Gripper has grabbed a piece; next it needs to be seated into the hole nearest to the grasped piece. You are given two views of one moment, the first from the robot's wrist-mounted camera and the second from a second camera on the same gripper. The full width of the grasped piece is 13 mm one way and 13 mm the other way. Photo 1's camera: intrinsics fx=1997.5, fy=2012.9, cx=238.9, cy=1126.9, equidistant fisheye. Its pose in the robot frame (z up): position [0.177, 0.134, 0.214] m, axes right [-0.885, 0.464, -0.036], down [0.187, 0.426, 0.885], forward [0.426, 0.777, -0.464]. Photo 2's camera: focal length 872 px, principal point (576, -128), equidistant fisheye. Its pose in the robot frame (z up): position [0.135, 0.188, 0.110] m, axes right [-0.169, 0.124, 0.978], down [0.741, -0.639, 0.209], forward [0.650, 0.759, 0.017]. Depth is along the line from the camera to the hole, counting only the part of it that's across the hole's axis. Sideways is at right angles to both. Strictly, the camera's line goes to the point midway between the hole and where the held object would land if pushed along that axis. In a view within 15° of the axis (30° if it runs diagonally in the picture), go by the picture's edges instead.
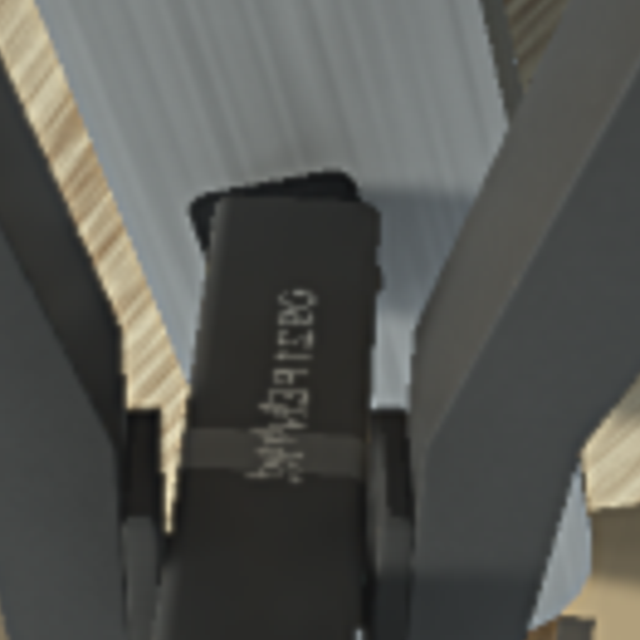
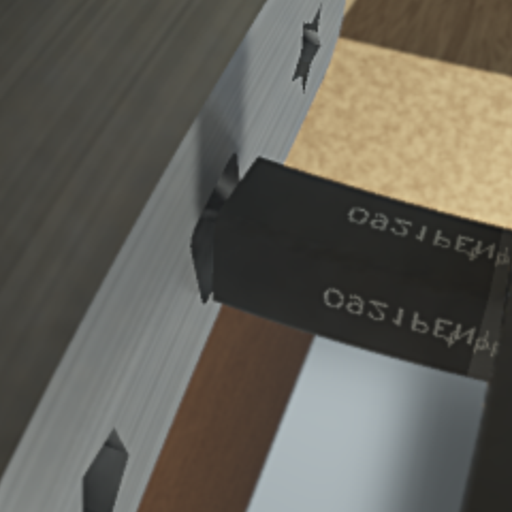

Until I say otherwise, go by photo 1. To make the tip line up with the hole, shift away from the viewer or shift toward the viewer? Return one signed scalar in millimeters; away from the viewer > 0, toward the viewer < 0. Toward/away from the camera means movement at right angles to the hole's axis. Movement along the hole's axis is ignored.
-0.1
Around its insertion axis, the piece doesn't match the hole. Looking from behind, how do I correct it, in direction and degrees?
Counter-clockwise by 15°
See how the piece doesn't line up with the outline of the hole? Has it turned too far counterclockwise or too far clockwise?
clockwise
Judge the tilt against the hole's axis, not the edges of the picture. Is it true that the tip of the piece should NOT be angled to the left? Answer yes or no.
no
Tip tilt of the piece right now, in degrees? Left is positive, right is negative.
-2°
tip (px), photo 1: (296, 263)
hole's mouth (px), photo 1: (287, 247)
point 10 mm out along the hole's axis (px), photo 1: (284, 324)
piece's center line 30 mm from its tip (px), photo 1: (271, 520)
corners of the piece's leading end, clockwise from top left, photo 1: (214, 194), (382, 203), (374, 330), (215, 321)
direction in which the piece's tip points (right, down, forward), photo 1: [0.08, -0.88, 0.47]
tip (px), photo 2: (235, 228)
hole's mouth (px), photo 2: (218, 229)
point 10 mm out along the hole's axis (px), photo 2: (304, 254)
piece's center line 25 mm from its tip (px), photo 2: (458, 295)
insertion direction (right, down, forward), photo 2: [-0.98, -0.21, -0.02]
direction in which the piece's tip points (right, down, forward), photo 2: [-0.97, -0.25, -0.01]
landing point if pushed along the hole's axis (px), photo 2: (219, 223)
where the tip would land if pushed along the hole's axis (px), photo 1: (296, 249)
